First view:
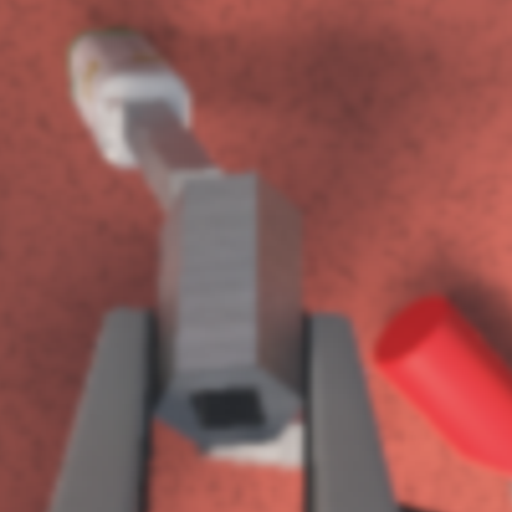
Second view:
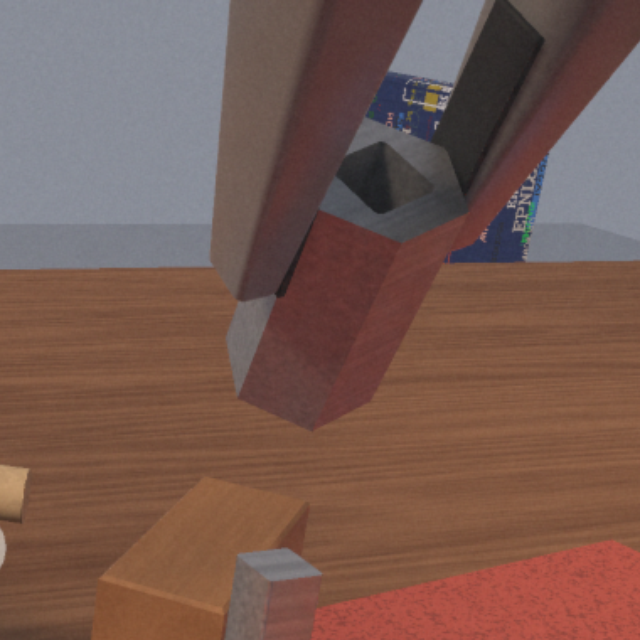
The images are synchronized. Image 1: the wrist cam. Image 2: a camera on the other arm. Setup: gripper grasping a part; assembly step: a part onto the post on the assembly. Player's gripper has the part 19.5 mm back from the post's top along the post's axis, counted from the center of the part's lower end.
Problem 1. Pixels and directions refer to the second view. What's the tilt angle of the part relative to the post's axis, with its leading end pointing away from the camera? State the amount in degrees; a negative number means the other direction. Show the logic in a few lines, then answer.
If it were straight, the part would be seen about 74° from end-on
It's seen about 43° from end-on
Its rear end leans 74 - 43 = 31° nearer to the camera, so its leading end points further from the camera
Answer: 31

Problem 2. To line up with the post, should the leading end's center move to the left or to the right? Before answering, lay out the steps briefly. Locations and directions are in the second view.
Leading end at (296, 371), post at (279, 564)
Gap along the axis ≈ 19.5 mm
Pushed straight on, it lands at (267, 552)
Its miss has a component of 13.7 px to the left
Scale that way ≈ 10.13 px/mm
Offset = 13.7 / 10.13 = 1.4 mm
Answer: Right

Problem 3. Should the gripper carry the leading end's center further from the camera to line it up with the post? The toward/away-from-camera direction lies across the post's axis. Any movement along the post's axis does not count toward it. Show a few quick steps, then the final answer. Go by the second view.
The second view: leading end at (296, 371), post at (279, 564)
The first view: leading end at (231, 217), post at (197, 196)
Let g be the gap along the axis, d the offset away from the second view's camera, and s the offset to the right in the second view
s ≈ -1.3 mm
In the second view it looks 18.8 mm out along the axis: 0.91 g + 0.41 d = 18.8
In the first view it looks 1.8 mm across the axis (right is positive): 0.94 d + 0.34 s = 1.8
Solving: g = 19.6 mm, d = 2.4 mm
Answer: No

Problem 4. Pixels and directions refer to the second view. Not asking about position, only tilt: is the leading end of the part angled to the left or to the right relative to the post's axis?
Left

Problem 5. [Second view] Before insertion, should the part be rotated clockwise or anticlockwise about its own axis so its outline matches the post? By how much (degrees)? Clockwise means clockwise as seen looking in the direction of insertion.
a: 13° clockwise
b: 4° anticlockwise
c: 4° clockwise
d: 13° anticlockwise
a

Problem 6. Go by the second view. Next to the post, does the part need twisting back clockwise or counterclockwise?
clockwise
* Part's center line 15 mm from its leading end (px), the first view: (229, 326)
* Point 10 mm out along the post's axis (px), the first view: (212, 219)
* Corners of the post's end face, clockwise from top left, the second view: (235, 554), (287, 547), (324, 574), (270, 581)
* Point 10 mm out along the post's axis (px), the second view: (294, 472)
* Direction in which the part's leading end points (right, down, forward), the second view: [-0.09, 0.60, 0.80]
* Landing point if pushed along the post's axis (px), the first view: (200, 173)

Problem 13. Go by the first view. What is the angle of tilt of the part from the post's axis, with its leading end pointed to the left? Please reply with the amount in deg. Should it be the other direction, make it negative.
-11

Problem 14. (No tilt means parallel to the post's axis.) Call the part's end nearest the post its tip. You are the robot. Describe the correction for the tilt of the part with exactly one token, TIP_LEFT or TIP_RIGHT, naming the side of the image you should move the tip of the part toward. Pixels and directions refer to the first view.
TIP_LEFT
